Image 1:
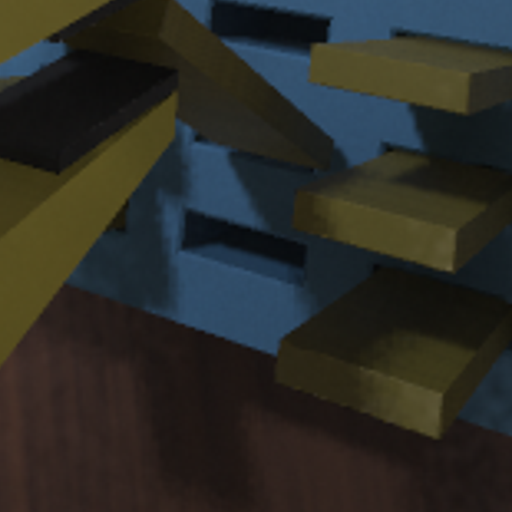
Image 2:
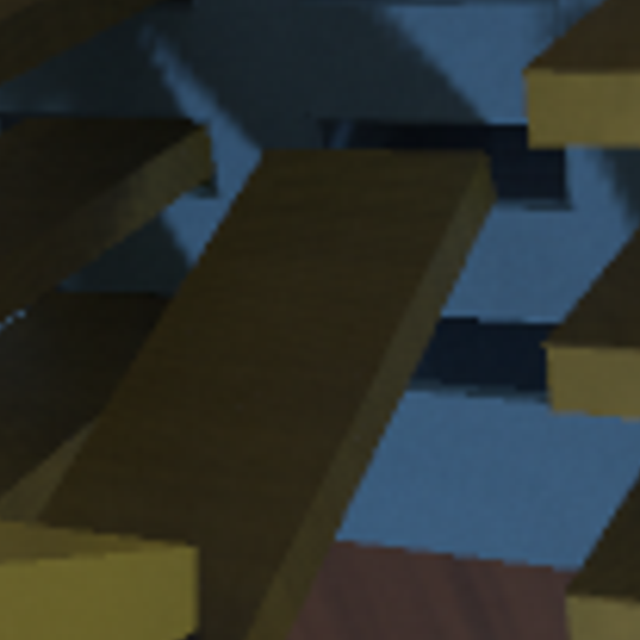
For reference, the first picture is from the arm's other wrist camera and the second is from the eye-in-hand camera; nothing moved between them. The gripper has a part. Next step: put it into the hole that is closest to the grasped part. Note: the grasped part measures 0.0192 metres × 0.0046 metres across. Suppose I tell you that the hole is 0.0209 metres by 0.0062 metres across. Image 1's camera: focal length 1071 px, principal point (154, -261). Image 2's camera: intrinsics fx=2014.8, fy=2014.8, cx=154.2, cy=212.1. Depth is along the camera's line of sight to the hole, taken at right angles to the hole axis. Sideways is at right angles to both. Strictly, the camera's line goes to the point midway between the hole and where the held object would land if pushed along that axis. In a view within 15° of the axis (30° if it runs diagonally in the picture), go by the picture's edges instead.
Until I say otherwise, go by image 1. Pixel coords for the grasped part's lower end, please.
(274, 142)
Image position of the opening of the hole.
(253, 136)
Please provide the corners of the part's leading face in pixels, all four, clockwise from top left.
(222, 115), (335, 141), (329, 172), (215, 144)
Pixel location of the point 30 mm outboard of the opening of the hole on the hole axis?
(167, 158)
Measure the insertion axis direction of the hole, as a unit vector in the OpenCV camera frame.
[0.47, 0.22, 0.85]
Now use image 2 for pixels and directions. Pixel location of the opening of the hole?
(438, 162)
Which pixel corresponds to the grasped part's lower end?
(379, 171)
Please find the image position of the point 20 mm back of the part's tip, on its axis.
(290, 333)
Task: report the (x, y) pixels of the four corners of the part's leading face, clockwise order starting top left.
(266, 146), (486, 151), (496, 197), (280, 189)
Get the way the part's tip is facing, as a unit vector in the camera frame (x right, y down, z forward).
[0.41, -0.62, 0.67]
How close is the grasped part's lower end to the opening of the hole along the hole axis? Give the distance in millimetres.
2 mm
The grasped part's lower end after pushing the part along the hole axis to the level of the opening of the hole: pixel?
(388, 163)
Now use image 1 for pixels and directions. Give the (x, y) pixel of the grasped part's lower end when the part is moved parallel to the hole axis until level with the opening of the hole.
(278, 141)
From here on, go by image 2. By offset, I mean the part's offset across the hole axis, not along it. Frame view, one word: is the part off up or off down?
down
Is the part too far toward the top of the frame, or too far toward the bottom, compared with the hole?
Too far toward the bottom
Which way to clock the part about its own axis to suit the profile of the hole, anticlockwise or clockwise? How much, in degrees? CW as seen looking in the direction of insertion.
0°
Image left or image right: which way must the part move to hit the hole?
Image right
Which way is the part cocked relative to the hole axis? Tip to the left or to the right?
Left
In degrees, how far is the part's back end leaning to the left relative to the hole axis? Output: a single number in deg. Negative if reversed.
-3
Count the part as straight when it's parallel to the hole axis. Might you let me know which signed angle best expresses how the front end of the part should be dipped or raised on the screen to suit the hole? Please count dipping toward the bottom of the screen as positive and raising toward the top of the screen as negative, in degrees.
+19°
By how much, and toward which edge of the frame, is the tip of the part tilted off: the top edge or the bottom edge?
19° toward the top edge
